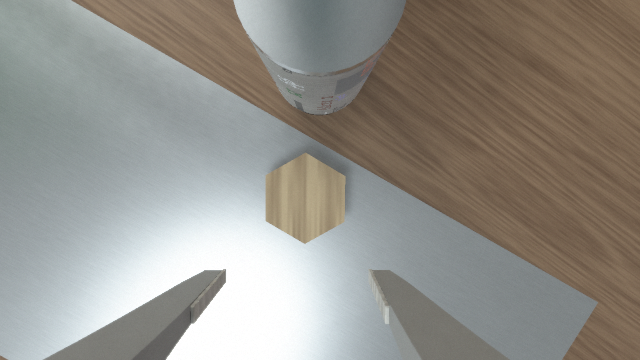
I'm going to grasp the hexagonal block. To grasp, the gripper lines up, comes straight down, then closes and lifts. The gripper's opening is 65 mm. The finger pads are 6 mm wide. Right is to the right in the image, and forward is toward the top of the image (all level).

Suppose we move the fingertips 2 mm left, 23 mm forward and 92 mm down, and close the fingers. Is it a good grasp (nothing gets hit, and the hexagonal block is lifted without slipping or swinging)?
Yes.

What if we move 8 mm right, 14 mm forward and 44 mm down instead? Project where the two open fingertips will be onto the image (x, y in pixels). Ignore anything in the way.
(260, 226) and (370, 226)
